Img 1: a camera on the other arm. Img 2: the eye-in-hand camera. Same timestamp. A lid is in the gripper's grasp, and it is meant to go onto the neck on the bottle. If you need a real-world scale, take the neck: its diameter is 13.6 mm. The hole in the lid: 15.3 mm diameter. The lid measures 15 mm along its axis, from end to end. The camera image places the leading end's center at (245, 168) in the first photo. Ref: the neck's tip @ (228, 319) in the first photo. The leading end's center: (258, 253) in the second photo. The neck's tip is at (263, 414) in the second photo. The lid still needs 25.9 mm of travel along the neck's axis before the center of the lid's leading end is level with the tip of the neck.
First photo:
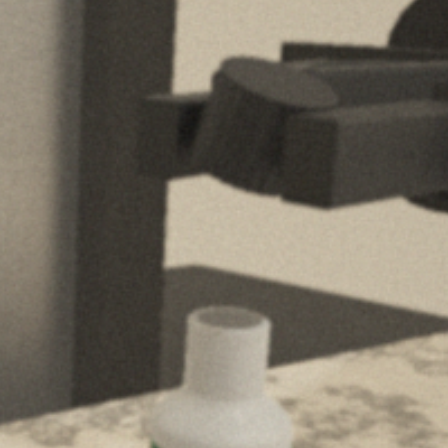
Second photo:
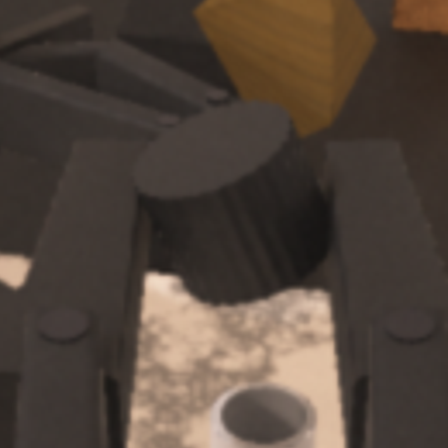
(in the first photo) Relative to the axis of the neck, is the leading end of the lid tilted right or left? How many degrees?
Left, 16°
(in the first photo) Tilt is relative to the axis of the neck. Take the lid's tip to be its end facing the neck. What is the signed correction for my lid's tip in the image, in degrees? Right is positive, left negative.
16°
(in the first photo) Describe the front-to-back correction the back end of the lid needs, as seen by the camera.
Leaning away from the camera
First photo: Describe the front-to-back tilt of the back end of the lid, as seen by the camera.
Leaning toward the camera
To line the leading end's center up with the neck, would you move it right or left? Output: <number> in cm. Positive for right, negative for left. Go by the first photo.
-0.09
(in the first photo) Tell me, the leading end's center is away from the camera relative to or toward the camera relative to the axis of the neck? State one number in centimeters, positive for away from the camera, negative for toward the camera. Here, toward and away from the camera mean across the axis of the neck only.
-0.04
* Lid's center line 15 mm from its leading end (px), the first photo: (279, 82)
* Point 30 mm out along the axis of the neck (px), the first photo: (242, 142)
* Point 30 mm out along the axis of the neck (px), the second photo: (266, 223)
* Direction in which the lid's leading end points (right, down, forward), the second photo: [0.35, 0.88, 0.31]
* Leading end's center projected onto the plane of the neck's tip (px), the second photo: (256, 415)
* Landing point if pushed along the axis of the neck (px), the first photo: (234, 320)
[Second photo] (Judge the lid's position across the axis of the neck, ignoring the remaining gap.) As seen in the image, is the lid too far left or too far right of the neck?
Too far left
